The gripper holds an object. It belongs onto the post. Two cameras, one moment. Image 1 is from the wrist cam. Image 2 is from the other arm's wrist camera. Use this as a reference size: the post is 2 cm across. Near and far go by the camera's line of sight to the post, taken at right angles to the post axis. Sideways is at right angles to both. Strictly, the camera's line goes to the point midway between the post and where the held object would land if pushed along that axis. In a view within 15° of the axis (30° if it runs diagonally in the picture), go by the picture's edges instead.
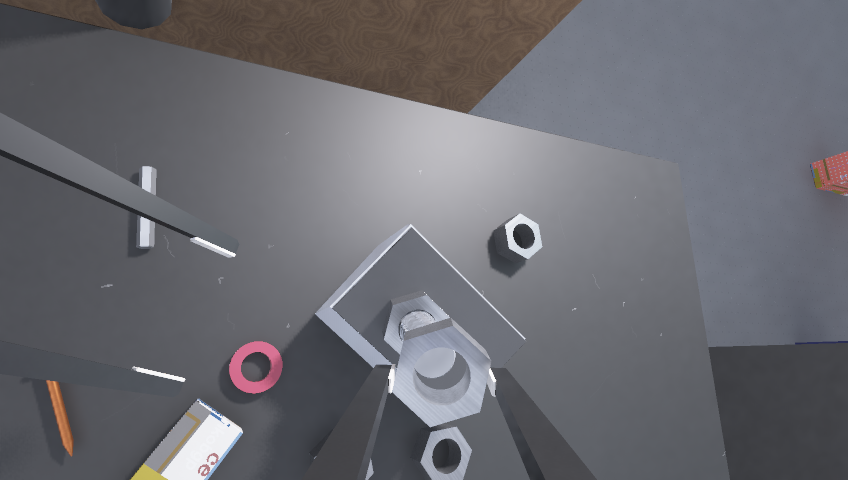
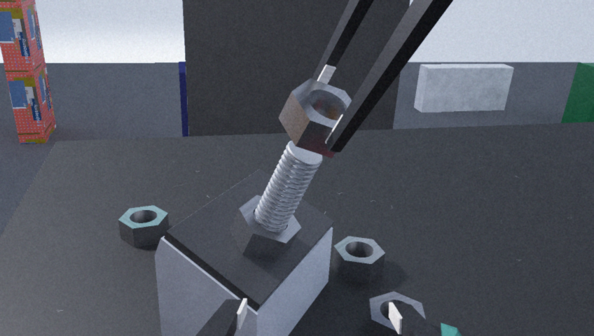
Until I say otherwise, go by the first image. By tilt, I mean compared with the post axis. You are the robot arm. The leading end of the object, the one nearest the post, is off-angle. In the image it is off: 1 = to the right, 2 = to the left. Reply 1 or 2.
1
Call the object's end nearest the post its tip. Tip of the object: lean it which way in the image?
Left
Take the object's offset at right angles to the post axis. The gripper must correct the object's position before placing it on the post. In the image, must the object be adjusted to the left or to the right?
To the left
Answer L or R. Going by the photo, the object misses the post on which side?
R
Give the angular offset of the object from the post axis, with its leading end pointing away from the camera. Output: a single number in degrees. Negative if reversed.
6.6
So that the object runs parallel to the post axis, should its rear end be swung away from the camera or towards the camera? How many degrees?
away, 6.6°
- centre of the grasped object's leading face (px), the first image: (440, 363)
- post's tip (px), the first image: (433, 356)
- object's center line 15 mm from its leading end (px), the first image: (441, 374)
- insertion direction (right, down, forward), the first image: [-0.14, -0.04, 0.99]
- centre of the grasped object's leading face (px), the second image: (313, 130)
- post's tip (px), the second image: (305, 151)
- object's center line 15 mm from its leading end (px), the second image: (326, 107)
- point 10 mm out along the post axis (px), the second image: (313, 135)
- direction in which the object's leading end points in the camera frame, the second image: [-0.39, 0.65, 0.66]
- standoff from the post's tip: 12.4 mm
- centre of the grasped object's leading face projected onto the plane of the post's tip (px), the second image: (303, 149)
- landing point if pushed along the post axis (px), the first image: (434, 354)
